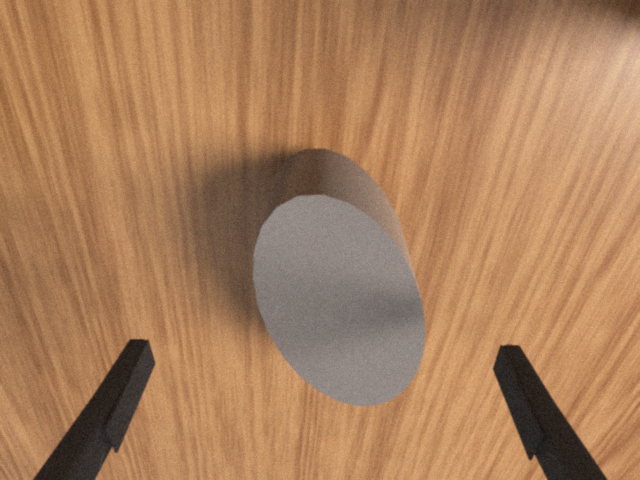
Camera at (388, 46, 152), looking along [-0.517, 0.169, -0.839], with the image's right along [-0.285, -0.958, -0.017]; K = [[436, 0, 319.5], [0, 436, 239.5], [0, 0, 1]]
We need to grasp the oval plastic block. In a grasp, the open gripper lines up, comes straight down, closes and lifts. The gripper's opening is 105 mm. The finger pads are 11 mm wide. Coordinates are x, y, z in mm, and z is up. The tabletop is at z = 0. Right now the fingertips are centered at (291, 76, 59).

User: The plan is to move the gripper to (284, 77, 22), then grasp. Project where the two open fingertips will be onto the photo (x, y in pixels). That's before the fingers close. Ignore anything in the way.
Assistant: (189, 291) and (461, 295)

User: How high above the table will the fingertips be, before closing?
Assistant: 22 mm

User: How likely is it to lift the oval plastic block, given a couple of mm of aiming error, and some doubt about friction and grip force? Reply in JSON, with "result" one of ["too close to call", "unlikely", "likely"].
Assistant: {"result": "likely"}

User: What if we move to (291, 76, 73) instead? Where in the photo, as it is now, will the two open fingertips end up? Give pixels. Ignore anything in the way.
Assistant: (135, 388) and (512, 395)

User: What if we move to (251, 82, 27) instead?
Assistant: (210, 359) and (462, 363)

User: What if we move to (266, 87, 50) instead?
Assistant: (165, 383) and (459, 388)
